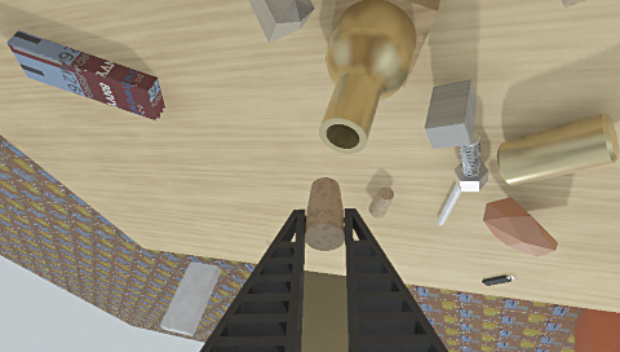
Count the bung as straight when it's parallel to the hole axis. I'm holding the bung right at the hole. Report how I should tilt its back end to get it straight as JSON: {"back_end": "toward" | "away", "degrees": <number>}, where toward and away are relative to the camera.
{"back_end": "away", "degrees": 16}

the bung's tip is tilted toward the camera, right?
no

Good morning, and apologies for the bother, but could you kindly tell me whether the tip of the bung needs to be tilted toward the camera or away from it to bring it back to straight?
Toward

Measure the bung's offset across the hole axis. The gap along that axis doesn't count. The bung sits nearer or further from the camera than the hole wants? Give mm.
Further, 4 mm.

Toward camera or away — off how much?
4 mm away from the camera.

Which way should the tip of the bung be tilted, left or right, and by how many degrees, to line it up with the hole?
Right, 12 degrees
